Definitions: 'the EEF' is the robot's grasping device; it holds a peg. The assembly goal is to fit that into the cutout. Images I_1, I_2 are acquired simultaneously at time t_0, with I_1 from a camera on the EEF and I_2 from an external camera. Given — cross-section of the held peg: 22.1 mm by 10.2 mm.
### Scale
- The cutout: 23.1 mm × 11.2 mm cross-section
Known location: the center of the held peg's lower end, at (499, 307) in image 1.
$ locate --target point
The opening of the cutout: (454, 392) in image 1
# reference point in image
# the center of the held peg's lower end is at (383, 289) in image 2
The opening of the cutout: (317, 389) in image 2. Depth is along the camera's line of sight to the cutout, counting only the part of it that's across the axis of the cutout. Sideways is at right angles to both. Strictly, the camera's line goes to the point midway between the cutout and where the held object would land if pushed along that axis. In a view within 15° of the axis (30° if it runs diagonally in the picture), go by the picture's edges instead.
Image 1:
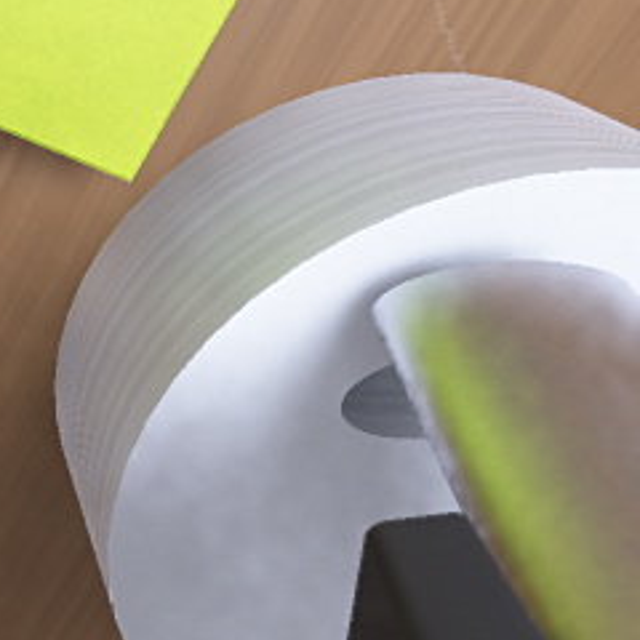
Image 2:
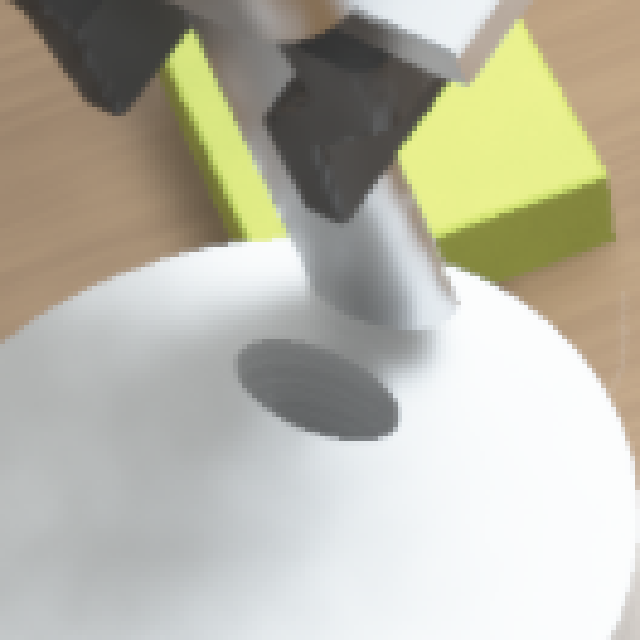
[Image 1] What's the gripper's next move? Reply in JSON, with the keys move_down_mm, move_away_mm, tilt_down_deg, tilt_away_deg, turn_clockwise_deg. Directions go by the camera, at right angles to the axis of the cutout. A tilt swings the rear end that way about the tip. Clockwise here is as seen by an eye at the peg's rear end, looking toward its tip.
{"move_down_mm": 8.8, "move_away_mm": 9.7, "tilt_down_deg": -10, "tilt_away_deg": 4, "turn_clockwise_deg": 0}
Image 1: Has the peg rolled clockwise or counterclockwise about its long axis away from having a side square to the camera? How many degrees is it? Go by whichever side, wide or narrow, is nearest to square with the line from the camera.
29 degrees clockwise
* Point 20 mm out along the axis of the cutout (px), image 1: (577, 519)
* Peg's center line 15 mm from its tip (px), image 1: (565, 405)
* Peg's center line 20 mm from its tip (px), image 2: (331, 172)
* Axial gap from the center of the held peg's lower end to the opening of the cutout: 5.4 mm
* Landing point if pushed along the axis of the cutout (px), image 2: (388, 318)
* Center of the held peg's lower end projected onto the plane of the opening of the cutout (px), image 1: (468, 281)
